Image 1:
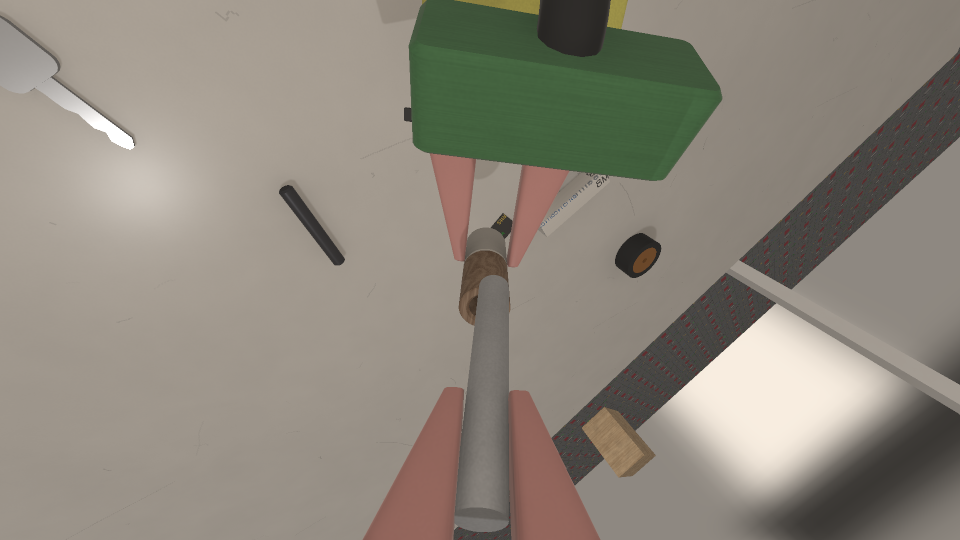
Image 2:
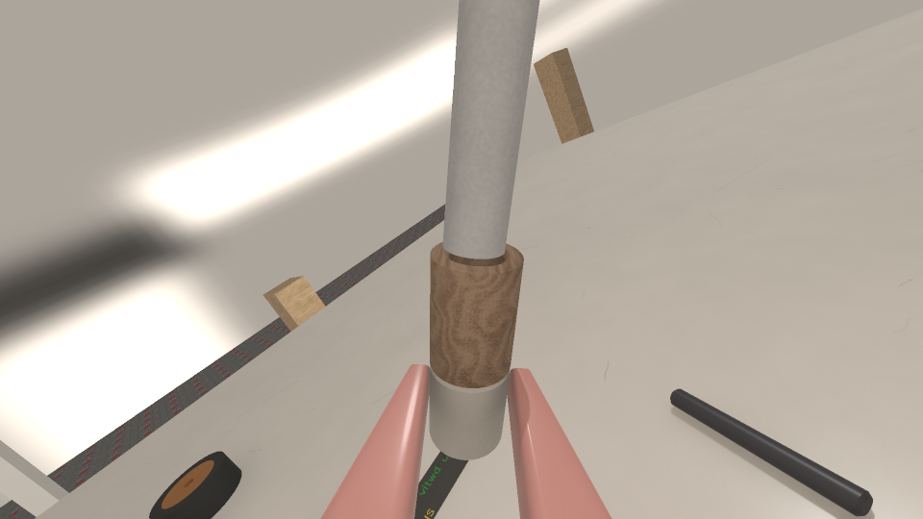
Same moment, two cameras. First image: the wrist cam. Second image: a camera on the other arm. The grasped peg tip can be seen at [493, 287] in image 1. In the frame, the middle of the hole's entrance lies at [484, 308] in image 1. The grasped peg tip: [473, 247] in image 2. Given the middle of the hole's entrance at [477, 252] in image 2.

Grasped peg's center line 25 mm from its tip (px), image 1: [491, 328]
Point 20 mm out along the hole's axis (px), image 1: [483, 338]
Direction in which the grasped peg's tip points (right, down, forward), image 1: [0.05, -0.56, 0.83]
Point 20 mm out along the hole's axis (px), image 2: [482, 174]
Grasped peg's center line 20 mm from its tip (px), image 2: [484, 141]
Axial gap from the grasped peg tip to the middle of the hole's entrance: 8.4 mm
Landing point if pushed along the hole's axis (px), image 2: [471, 285]
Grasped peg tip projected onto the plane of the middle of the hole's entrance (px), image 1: [493, 276]
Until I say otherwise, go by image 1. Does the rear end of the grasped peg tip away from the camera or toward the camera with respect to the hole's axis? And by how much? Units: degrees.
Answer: Away, 1°
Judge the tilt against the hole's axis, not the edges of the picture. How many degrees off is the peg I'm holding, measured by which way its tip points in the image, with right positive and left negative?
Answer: 3°
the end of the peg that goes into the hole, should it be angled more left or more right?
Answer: left
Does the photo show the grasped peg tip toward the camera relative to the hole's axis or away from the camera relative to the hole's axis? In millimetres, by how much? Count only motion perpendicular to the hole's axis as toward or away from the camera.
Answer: Toward, 18.1 mm
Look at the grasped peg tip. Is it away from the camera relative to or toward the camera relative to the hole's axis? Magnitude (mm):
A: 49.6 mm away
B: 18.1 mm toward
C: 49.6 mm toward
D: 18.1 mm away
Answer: B
